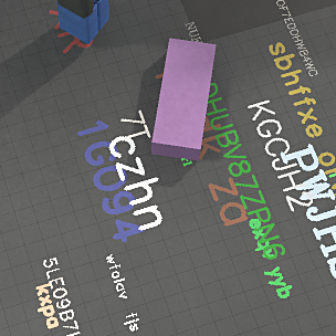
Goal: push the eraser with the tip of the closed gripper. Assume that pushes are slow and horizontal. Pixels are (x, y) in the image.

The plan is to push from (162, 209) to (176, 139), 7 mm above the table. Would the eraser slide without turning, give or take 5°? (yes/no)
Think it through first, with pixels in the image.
In the image, it goes mostly up.
The center of mass is at (184, 98).
The push's line passes through the center of mass.
Pushing up, through the center of mass, slides it with almost no turn.
Answer: yes
